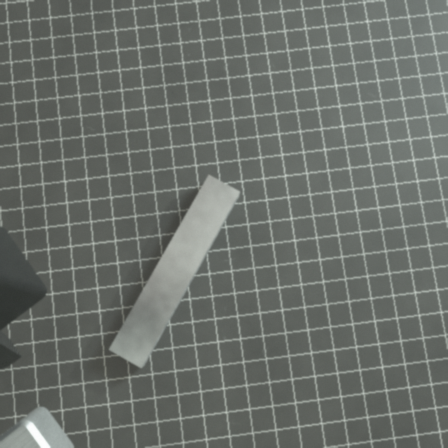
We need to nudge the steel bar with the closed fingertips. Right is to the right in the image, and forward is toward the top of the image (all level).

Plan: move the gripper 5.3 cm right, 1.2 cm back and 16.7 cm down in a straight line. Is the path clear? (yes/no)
no
